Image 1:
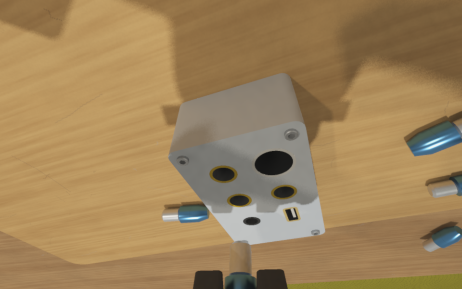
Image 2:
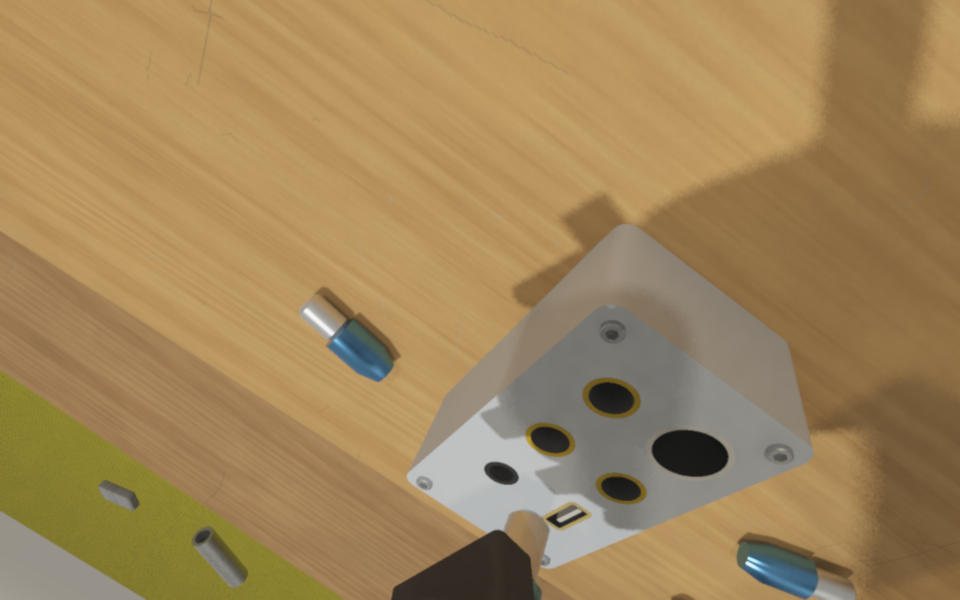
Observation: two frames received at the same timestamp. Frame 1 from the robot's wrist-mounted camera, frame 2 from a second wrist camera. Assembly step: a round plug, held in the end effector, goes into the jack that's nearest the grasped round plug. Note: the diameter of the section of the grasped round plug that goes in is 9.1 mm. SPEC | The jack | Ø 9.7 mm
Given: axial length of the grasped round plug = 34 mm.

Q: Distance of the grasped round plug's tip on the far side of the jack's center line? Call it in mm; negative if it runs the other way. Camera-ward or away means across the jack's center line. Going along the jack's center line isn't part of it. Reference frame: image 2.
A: +0.1

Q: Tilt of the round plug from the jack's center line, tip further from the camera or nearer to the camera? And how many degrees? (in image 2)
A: 0°
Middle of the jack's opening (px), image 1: (239, 200)
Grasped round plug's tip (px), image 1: (240, 243)
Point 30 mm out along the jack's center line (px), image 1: (240, 264)
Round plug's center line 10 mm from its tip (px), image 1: (240, 268)
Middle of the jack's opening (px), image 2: (550, 440)
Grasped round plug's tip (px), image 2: (530, 518)
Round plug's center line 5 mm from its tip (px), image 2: (523, 540)
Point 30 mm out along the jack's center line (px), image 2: (520, 558)
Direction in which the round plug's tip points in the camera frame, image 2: [0.34, -0.57, 0.74]
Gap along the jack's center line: 21.2 mm
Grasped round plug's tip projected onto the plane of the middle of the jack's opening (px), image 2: (550, 440)
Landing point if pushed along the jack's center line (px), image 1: (239, 200)

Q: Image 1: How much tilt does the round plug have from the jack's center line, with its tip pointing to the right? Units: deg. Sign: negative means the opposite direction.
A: +2

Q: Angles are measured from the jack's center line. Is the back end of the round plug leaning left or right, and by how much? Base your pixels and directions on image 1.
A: Left, 2°
